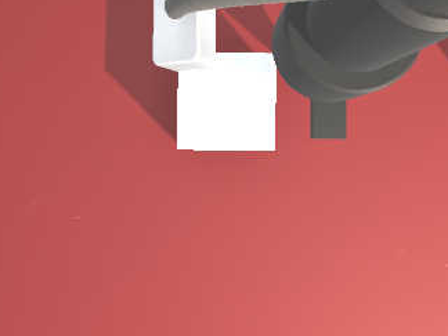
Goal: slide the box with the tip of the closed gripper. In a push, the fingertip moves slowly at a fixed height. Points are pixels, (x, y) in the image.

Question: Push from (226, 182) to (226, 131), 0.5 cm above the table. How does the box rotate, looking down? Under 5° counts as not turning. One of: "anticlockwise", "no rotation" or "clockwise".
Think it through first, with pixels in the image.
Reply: In the image, it goes mostly up.
The center of mass is at (225, 104).
The push's line passes through the center of mass.
Pushing up, through the center of mass, slides it with almost no turn.
Answer: no rotation
